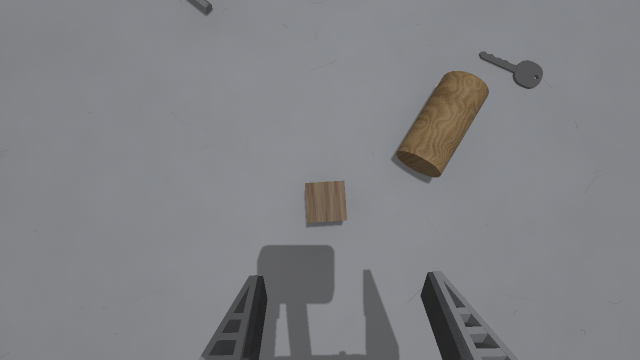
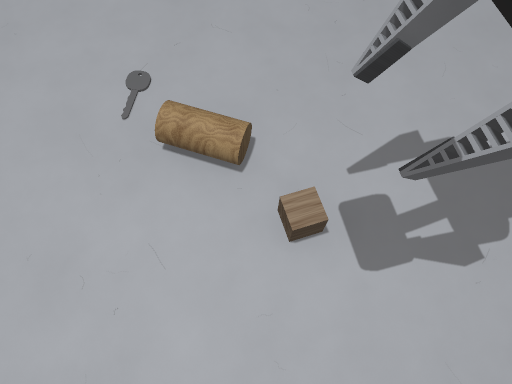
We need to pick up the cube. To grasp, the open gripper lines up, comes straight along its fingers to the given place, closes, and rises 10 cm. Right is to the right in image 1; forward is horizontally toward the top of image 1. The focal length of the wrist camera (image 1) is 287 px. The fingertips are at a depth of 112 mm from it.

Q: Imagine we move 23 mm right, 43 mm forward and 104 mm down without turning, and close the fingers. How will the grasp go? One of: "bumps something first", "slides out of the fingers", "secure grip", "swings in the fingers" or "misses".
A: bumps something first
